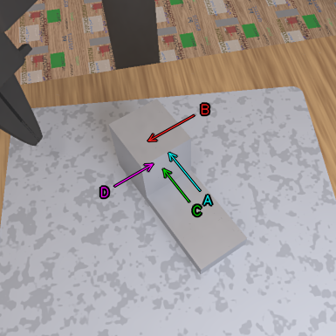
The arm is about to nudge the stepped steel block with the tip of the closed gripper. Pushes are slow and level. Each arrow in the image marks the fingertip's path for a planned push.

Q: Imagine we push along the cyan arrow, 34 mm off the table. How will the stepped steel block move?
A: It slides, and turns counterclockwise by about 25° (seen from above).
